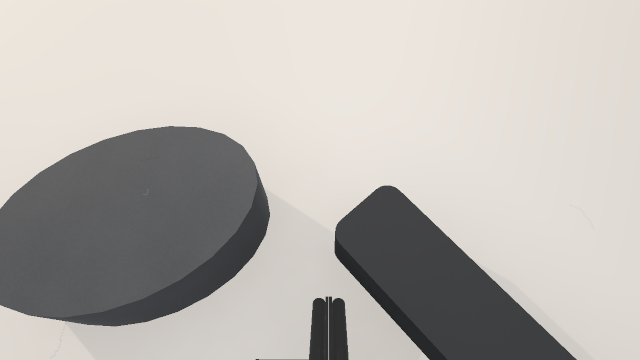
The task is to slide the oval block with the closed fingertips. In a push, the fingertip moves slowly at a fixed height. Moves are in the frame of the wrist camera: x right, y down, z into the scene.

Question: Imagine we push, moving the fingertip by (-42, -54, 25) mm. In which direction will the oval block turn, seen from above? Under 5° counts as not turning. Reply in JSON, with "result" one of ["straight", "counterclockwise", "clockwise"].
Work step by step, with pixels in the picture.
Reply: The push goes from (328, 328) to (209, 154).
In the picture, it goes mostly up.
The center of mass is at (142, 227). Projected to the push's height, it's at (147, 231).
The push's line passes right of the center of mass.
Pushing up, right of the center of mass, turns it counterclockwise.
Answer: {"result": "counterclockwise"}

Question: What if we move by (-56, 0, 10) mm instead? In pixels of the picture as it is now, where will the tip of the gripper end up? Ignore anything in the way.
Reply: (154, 318)
